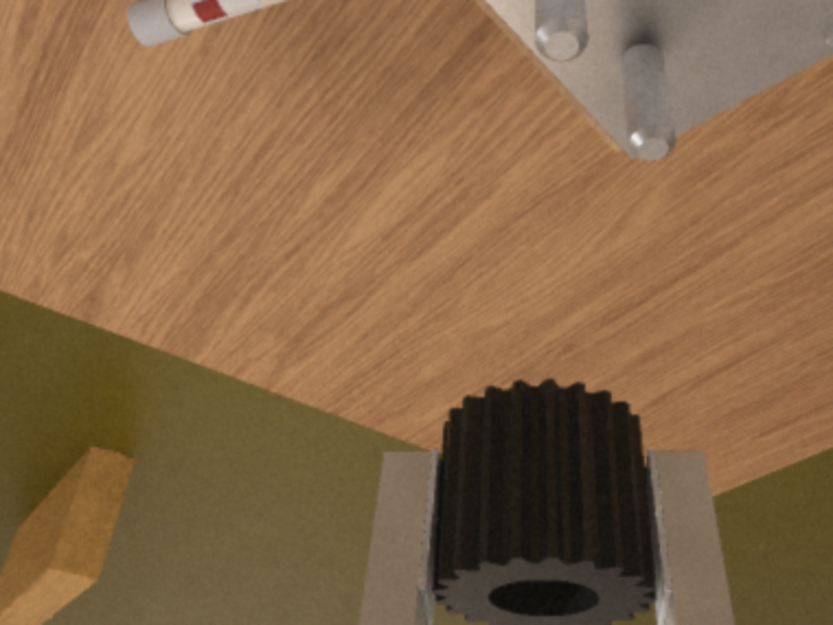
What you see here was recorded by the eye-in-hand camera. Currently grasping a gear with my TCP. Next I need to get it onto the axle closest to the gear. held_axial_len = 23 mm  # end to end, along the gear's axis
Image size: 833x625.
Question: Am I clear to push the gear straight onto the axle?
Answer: No. Shift the gear 5 mm to the right and 2 mm nearer to the camera. Then push it straight on.
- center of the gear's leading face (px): (541, 431)
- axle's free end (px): (561, 46)
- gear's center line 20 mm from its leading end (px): (543, 571)
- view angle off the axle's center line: 36°
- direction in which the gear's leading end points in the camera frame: [0.03, -0.78, 0.62]
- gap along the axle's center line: 86 mm
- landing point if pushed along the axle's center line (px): (537, 54)
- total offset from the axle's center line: 5 mm
